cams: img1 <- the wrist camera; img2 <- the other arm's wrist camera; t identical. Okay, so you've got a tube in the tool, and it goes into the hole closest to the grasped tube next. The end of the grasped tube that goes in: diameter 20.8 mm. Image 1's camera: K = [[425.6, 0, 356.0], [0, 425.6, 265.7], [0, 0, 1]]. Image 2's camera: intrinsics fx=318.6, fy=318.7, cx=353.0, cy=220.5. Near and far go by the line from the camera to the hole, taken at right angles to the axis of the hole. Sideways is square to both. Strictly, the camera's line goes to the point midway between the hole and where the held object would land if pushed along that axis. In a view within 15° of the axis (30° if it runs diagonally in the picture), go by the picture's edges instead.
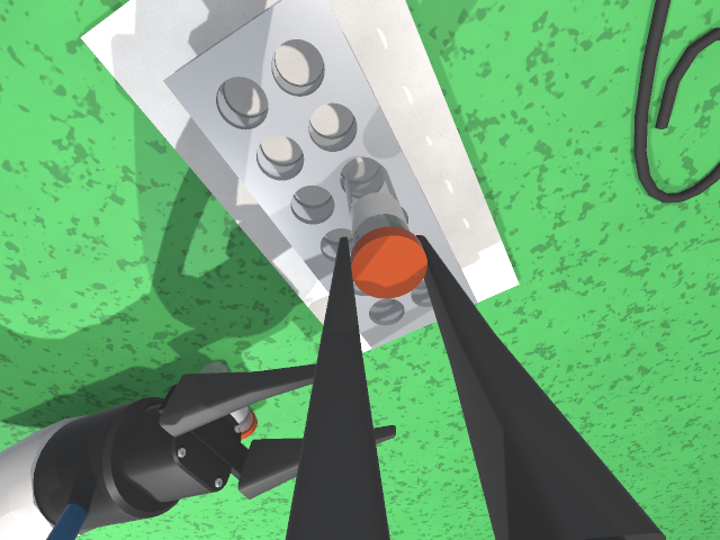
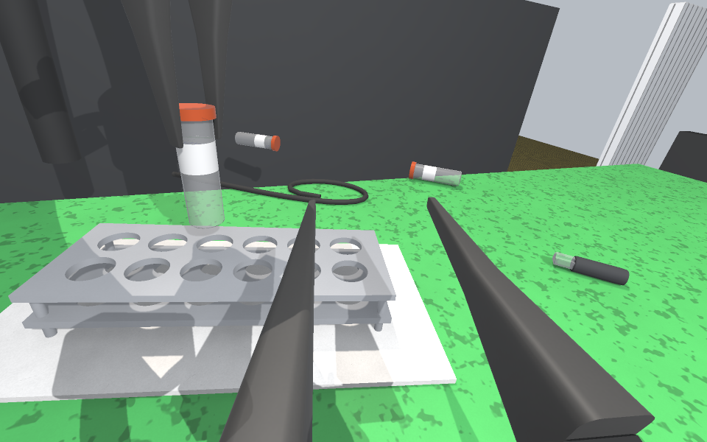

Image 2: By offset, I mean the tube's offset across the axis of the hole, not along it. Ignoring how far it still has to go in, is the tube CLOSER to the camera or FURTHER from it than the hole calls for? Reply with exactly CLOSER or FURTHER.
FURTHER

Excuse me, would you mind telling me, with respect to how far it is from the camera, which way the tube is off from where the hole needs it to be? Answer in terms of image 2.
Too far from the camera

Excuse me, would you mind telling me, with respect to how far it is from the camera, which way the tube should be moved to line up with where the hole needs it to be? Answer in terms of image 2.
Nearer the camera

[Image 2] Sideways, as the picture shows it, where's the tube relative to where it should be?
Too far left

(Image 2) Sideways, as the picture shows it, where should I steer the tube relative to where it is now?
Further right

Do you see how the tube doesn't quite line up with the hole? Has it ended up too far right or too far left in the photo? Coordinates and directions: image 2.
It's ended up too far left.
